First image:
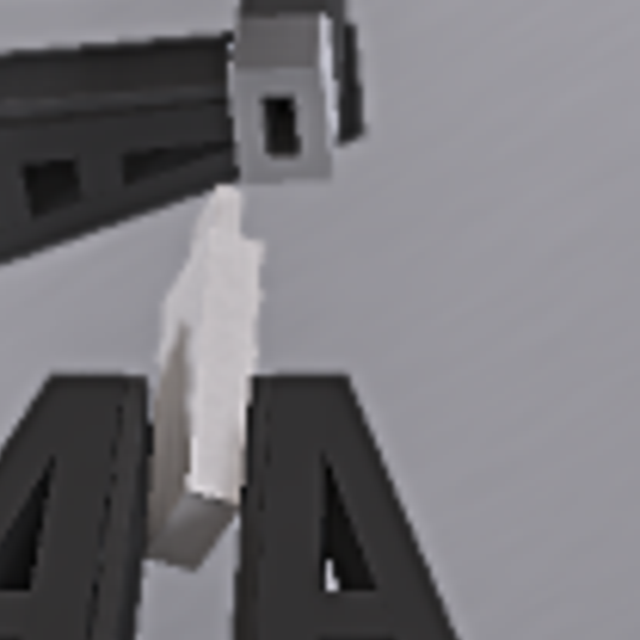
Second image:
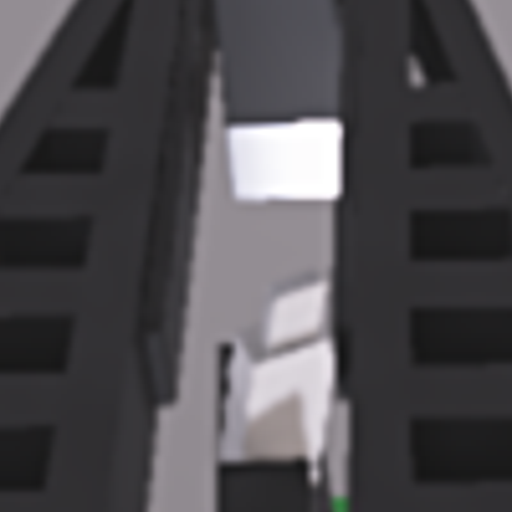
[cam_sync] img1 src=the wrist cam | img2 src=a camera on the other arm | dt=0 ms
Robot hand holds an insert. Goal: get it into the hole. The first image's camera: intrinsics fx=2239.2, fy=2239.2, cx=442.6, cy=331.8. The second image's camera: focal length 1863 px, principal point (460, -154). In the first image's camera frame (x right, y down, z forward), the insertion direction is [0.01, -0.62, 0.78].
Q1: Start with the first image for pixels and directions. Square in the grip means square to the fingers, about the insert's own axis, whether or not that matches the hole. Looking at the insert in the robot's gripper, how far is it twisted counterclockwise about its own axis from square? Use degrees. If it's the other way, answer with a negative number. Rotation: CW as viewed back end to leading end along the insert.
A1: -26

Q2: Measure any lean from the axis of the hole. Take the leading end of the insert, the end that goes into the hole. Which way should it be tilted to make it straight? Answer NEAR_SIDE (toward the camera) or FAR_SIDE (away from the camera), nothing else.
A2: FAR_SIDE

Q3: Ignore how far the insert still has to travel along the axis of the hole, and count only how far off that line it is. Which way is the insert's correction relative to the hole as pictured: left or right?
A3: Right

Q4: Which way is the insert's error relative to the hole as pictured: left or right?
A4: Left

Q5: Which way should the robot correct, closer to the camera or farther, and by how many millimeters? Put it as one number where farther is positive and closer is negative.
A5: -1.0 mm

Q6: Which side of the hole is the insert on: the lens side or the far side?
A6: the far side

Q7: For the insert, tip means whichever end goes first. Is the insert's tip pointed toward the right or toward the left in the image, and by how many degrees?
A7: Toward the left, 3°

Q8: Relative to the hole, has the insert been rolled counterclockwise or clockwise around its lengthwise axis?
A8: Clockwise

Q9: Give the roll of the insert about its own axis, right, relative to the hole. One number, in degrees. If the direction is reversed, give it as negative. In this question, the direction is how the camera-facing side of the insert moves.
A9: 30
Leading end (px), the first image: (218, 209)
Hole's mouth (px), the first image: (280, 127)
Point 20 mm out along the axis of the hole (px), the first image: (258, 308)
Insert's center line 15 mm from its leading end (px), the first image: (204, 383)
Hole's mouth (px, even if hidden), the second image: (294, 164)
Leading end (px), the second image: (295, 283)
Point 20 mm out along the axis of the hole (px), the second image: (307, 344)
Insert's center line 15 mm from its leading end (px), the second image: (276, 409)
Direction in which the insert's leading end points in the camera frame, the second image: [0.15, -0.81, -0.56]
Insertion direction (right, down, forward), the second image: [0.00, -0.83, -0.56]
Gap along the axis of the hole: 9.1 mm
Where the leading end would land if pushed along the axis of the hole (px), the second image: (288, 197)
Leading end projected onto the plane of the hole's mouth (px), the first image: (230, 131)
